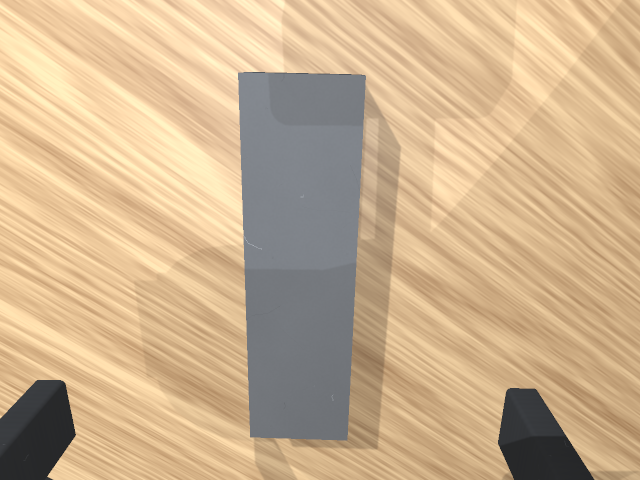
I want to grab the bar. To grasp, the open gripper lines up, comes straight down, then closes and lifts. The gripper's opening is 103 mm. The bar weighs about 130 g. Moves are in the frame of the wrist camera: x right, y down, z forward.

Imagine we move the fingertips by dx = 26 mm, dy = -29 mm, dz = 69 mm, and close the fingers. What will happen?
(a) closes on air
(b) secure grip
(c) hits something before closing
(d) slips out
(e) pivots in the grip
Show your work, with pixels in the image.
Open fingertips: (232, 269) and (501, 273)
Their height above the table: 5 mm
Way in: clear.
The fingers overlap it by 24 mm from their tips.
Width at the pads: 36 mm
Once gripped, the pads press on it head-on.
Weight: about 130 g
Center of mass: (302, 264), 6 mm horizontally from the middle of where it's gripped
The pads can hold that.
Answer: b
